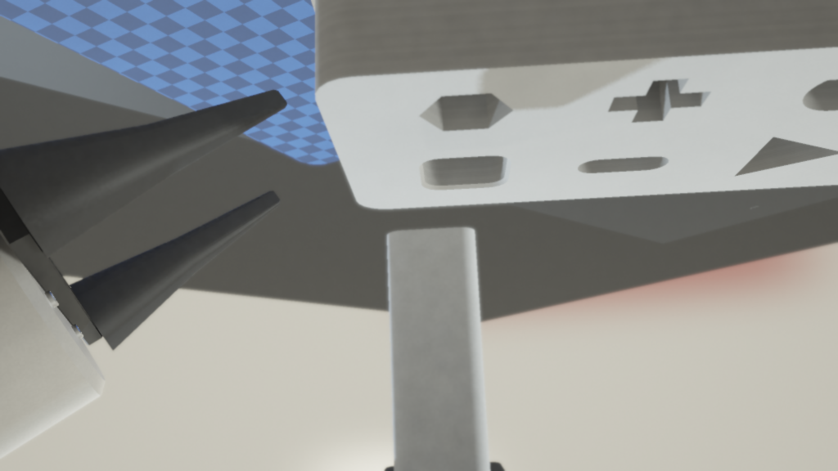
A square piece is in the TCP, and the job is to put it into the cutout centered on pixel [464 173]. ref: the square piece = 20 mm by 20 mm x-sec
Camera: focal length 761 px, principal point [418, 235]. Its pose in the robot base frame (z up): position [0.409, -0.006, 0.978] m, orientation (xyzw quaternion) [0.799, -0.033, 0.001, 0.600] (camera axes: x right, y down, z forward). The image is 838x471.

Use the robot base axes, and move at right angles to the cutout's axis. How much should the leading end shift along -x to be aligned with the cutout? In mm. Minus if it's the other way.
-9.4
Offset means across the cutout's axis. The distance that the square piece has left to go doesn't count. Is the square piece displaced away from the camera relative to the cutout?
No
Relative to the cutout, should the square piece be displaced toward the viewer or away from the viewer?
Away from the viewer
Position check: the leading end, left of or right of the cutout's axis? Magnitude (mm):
9.3 mm left
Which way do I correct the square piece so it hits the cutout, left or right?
right
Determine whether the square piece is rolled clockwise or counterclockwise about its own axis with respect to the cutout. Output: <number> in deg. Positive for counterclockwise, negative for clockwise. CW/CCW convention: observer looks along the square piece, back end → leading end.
0
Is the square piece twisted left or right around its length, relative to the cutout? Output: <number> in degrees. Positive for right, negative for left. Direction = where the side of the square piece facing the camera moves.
0
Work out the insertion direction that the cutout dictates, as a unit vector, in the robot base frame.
[0.00, 0.00, -1.00]
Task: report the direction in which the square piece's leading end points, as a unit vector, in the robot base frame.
[0.00, -0.01, -1.00]
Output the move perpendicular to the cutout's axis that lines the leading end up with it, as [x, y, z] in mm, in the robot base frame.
[9.4, -23.5, 0.0]
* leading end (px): [431, 241]
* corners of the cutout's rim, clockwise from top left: [422, 160], [508, 156], [503, 185], [425, 189]
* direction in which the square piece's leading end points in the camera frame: [-0.04, -0.96, 0.29]
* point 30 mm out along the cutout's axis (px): [471, 280]
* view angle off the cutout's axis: 69 deg
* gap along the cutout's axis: 25.3 mm
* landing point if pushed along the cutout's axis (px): [427, 142]
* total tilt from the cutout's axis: 1 deg
